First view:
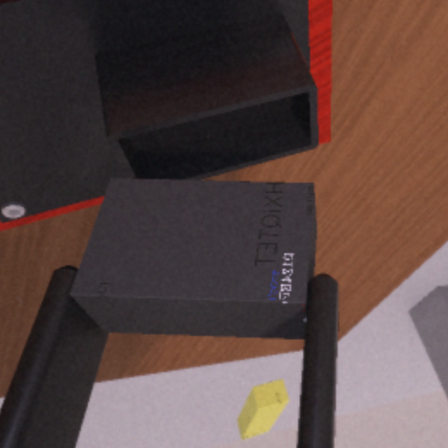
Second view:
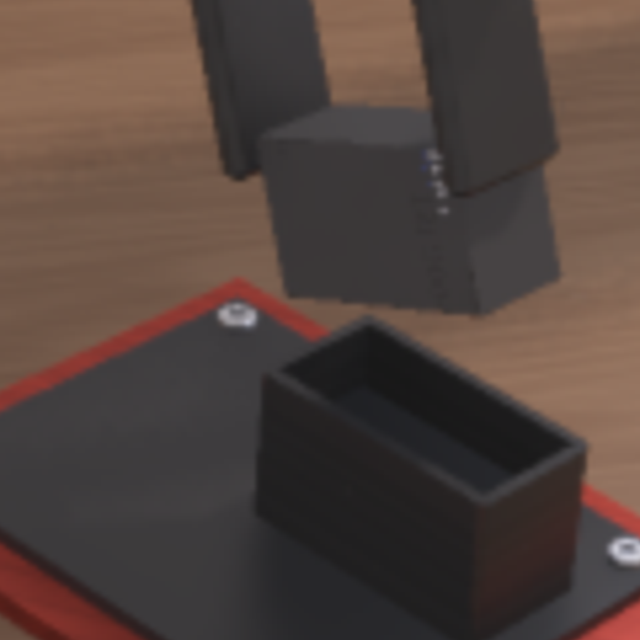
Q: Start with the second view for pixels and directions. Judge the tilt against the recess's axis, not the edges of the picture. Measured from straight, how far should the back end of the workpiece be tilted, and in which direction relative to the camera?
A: 16.2°, toward the camera
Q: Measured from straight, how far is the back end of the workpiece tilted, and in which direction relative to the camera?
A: 16.2°, away from the camera
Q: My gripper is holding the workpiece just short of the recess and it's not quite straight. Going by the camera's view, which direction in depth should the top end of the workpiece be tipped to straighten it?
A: Toward the camera
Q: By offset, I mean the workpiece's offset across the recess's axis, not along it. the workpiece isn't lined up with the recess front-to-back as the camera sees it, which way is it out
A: back, away from the camera
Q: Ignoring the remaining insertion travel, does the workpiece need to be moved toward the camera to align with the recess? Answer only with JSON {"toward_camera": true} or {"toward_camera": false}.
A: {"toward_camera": true}
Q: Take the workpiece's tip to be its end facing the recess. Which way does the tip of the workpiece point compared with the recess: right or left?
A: Right
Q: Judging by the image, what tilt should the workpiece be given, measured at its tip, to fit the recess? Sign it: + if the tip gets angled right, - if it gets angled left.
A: -14.8°
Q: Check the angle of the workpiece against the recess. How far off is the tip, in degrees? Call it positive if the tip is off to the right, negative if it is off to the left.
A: +14.8°
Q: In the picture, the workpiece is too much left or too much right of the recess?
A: Too much left
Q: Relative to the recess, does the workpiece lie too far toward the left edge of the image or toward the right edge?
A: It lies too far toward the left edge.
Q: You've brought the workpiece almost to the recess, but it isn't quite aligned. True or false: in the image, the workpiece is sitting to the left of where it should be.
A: True
